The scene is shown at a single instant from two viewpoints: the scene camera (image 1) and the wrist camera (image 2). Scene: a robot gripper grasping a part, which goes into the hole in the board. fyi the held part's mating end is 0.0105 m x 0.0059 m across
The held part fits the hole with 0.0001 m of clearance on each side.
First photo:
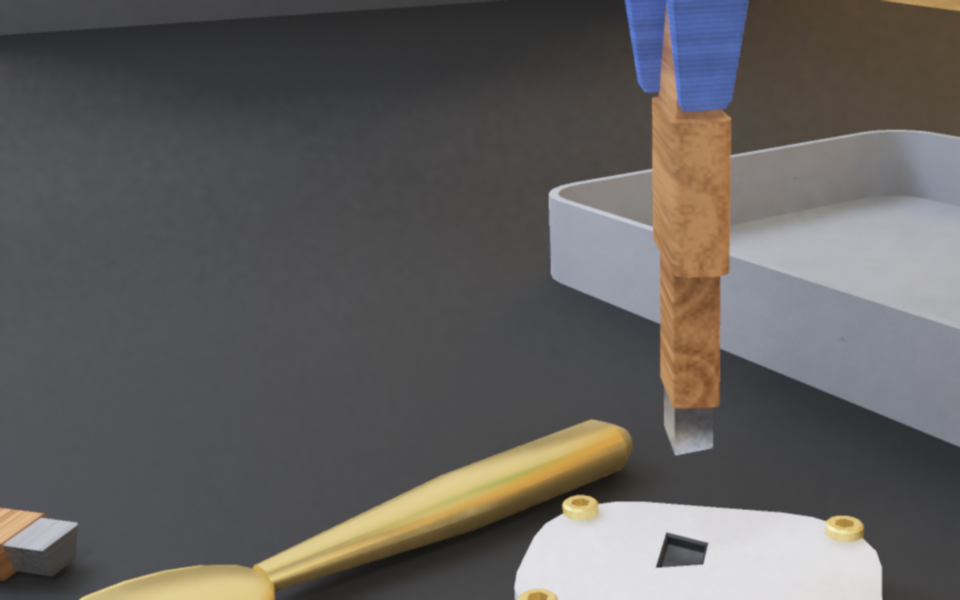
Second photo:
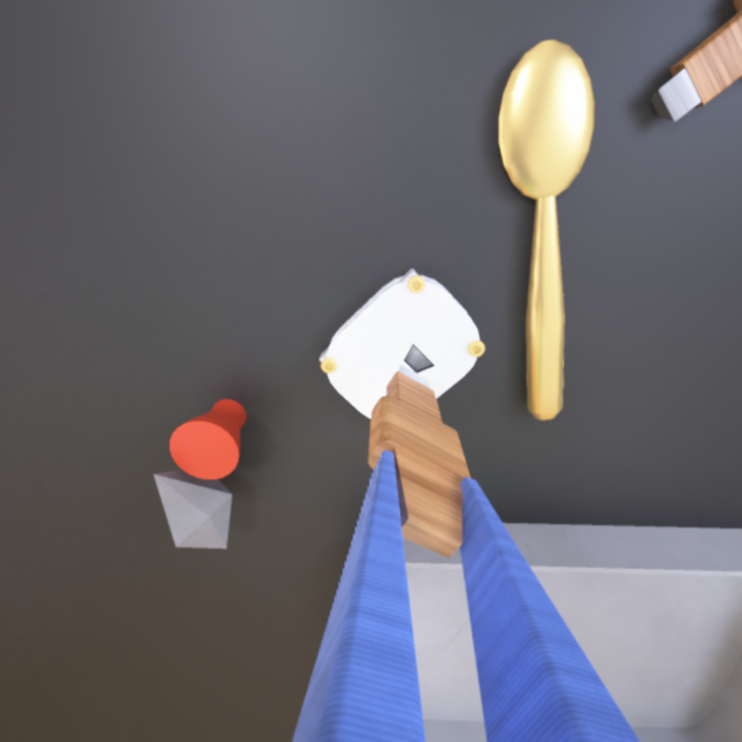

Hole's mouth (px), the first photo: [683, 551]
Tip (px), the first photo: [689, 440]
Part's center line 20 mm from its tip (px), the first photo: [689, 310]
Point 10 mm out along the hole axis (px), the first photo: [683, 492]
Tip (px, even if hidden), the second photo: [408, 378]
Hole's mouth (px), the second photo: [417, 361]
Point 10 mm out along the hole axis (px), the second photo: [419, 372]
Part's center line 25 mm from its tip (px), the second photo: [414, 418]
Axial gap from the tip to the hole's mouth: 20 mm
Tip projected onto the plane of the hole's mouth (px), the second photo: [405, 355]
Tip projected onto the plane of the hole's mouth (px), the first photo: [688, 565]
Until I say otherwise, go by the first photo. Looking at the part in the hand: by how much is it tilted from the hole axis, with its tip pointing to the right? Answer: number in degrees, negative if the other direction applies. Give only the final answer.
0
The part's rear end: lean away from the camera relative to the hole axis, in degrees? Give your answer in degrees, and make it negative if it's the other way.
0
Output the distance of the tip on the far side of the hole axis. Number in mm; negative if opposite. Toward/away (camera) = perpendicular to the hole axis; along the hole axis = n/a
-5
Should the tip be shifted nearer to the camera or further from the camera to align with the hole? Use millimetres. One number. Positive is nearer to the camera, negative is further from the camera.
-5
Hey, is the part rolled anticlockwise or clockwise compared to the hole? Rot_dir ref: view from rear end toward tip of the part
Anticlockwise
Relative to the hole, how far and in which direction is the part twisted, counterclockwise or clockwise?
It's twisted 16° counterclockwise.
